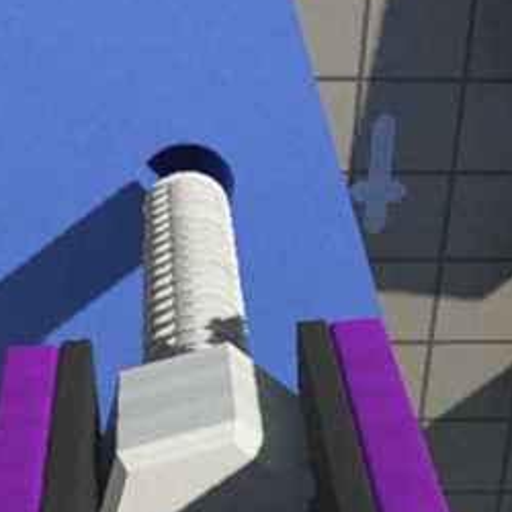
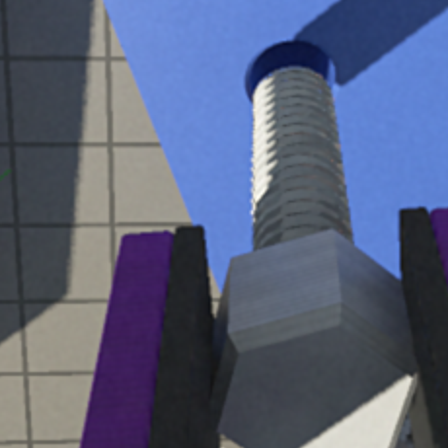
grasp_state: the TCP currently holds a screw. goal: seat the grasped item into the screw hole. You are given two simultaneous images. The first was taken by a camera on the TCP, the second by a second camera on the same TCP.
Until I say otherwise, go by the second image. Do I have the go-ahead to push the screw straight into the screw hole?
Yes. It's lined up and straight, so slide it straight in.
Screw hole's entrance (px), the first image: (183, 187)
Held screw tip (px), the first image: (185, 207)
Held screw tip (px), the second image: (293, 100)
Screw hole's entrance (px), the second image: (292, 80)
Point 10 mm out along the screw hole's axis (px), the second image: (297, 147)
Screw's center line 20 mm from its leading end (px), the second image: (304, 268)
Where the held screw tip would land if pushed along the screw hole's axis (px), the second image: (292, 81)
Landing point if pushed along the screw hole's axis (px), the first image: (184, 187)
